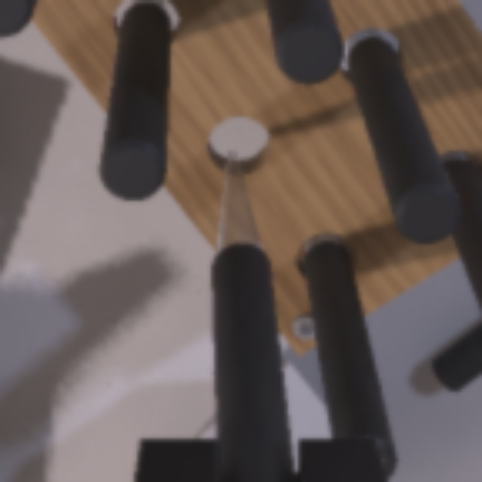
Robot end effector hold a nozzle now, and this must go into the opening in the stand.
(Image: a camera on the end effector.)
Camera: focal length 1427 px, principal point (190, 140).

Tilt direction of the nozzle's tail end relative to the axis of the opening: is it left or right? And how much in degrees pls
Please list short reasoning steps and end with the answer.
Tip at (232, 154)
50 mm back along its center line: (241, 273)
If it were straight, that would be at (241, 273)
The difference has a component of 0.2 px right
At about 6.2 px/mm, that's 0.2 / 6.2 = 0.0 mm
Its tail end leans asin(0.0 / 50) = 0° that way
So: 0°

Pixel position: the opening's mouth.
(239, 146)

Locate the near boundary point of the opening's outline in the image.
(237, 117)

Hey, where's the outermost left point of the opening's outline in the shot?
(208, 148)

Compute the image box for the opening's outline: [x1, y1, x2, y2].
[208, 116, 271, 175]

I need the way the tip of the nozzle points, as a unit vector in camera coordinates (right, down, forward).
[0.00, -0.38, 0.93]

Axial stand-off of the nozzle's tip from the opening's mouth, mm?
4.8 mm
